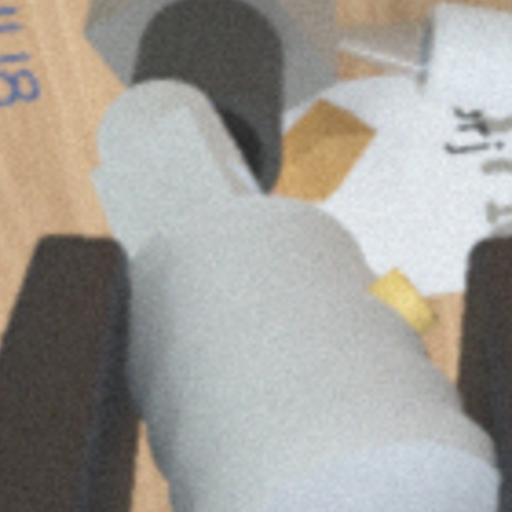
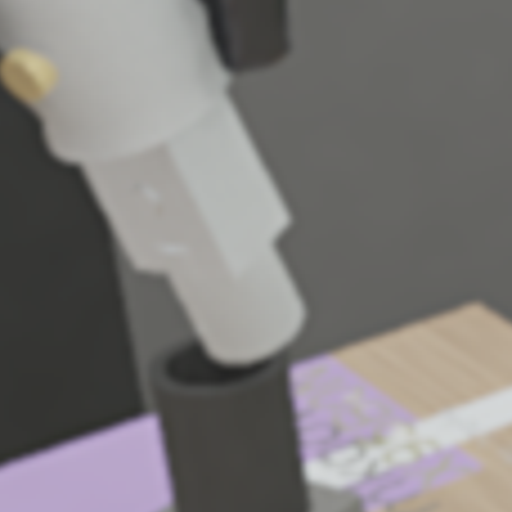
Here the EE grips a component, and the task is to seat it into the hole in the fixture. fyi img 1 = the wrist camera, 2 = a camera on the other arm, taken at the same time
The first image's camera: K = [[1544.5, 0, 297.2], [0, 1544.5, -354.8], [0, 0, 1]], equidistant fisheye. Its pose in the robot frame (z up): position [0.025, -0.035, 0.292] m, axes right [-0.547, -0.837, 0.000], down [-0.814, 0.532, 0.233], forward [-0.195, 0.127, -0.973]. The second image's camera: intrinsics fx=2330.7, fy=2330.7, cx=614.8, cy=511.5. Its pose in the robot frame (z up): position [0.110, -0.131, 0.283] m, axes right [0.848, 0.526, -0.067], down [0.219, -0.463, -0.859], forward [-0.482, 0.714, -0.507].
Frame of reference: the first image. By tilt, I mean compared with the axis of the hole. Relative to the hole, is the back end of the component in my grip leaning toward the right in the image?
Yes
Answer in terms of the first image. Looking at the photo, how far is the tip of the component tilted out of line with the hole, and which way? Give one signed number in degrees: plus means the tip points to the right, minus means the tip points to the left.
-16°
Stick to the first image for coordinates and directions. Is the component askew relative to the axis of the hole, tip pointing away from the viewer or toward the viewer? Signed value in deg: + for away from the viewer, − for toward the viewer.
6
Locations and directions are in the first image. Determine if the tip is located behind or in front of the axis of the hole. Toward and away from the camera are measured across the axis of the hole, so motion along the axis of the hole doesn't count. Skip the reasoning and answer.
in front
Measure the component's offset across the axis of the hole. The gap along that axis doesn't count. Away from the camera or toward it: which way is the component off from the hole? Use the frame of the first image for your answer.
toward
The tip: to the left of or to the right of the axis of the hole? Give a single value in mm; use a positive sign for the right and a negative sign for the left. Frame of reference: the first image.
-3.5
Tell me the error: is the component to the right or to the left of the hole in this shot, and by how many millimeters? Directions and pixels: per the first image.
To the left, 3.5 millimeters
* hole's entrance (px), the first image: (200, 157)
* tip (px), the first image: (156, 132)
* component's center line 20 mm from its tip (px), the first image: (224, 272)
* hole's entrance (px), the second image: (217, 361)
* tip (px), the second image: (256, 330)
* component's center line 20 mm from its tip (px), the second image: (161, 146)
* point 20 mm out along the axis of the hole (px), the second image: (182, 154)
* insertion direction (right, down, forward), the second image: [0.07, 0.86, 0.51]
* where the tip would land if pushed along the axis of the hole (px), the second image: (264, 375)
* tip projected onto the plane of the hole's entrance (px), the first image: (161, 102)
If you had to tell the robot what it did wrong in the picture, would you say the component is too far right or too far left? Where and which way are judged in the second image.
I'd say it's too far right.
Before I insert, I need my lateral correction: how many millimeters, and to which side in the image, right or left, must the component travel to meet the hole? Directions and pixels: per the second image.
3.9 mm, left
